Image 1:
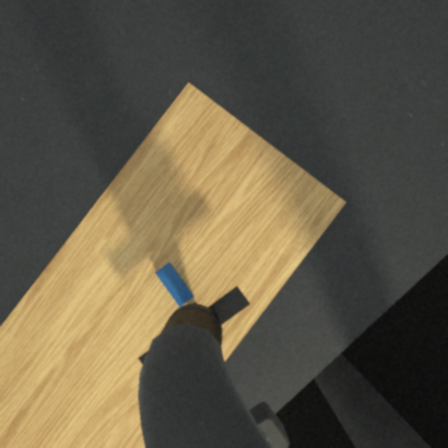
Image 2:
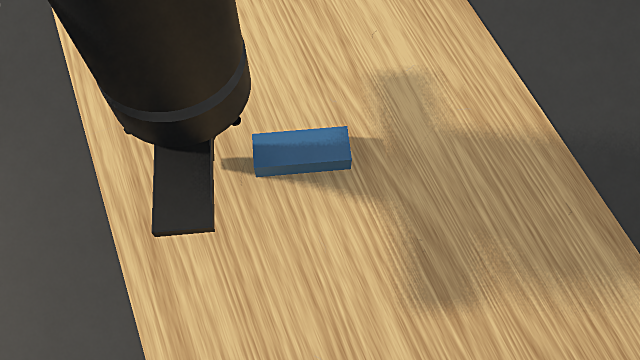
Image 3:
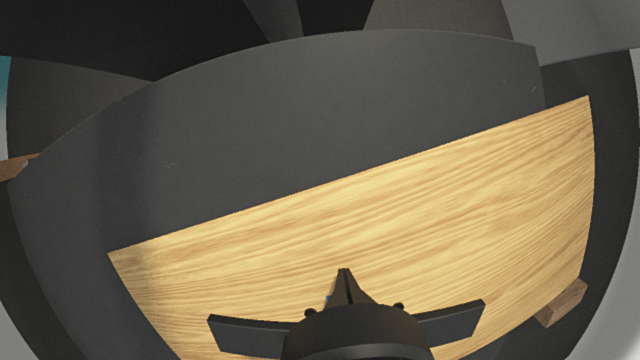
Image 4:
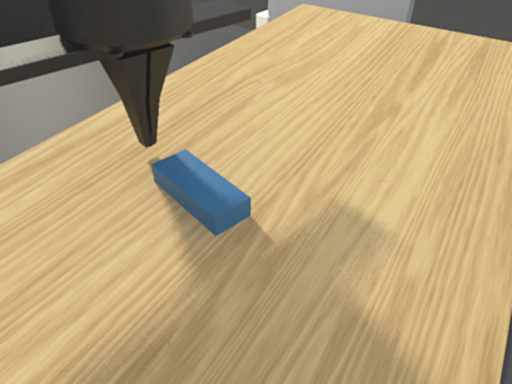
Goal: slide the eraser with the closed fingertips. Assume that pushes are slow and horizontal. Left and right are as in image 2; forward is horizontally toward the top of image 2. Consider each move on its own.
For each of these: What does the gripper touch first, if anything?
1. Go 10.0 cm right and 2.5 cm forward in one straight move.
The eraser
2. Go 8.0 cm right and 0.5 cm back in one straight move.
The eraser
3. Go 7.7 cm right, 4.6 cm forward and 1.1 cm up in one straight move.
The eraser
